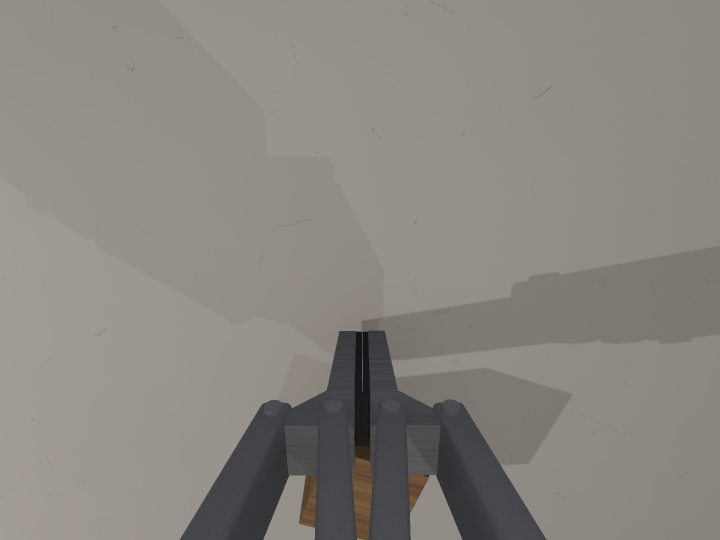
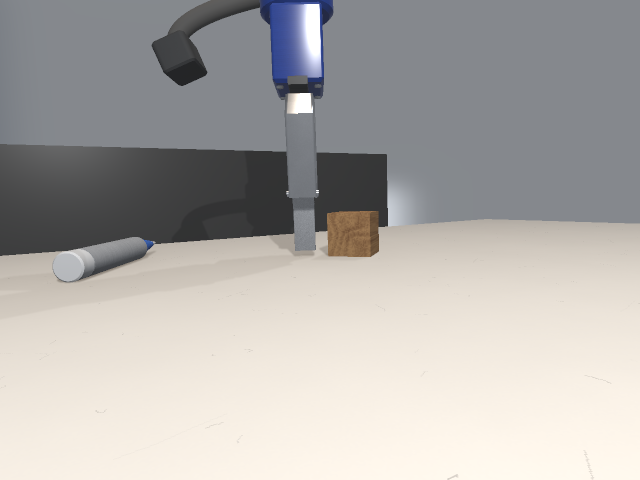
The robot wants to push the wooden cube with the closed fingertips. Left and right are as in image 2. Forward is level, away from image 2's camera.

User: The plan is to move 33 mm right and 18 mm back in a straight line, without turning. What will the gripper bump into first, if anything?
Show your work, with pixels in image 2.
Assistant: Path of the gripper's tip: (305, 249) to (349, 250)
Height above the table: 5 mm to 5 mm
After 12 mm, a finger hits the wooden cube at (327, 213).
Answer: The wooden cube
